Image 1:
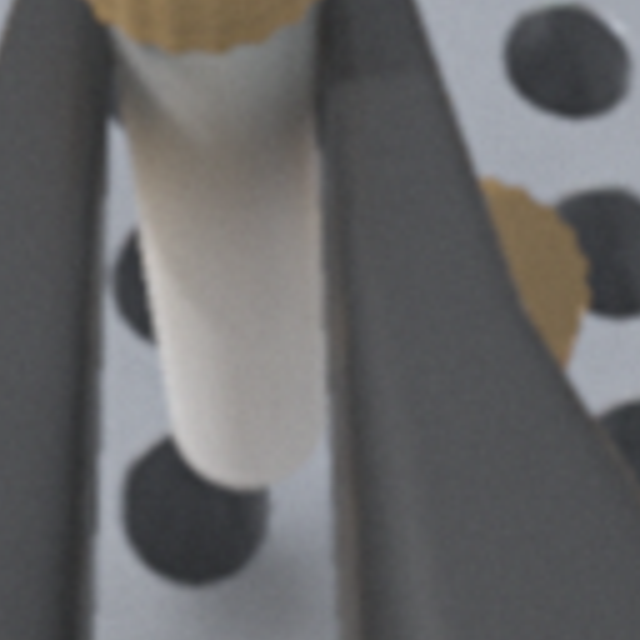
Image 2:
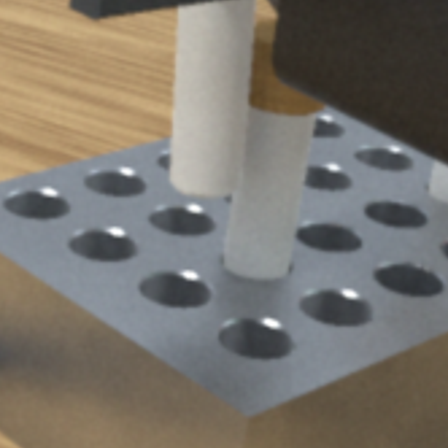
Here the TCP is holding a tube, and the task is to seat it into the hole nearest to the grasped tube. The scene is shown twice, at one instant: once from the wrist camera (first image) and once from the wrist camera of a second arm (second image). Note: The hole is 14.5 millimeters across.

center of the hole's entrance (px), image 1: (196, 503)
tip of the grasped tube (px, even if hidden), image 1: (249, 412)
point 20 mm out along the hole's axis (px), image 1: (196, 426)
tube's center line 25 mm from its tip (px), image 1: (237, 285)
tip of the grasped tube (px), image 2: (205, 184)
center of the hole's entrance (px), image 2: (176, 289)
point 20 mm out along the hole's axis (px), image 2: (188, 196)
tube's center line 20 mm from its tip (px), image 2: (212, 83)
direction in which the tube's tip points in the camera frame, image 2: [-0.02, 0.81, 0.59]
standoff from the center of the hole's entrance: 21.2 mm
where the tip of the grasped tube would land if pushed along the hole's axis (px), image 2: (192, 282)
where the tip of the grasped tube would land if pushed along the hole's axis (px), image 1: (244, 495)
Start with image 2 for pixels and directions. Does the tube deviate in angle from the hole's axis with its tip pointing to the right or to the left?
right
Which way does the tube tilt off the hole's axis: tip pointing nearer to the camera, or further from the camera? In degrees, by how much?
1.0° further
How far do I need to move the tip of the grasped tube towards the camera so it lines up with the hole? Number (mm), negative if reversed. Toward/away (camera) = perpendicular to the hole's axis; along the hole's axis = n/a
3.7
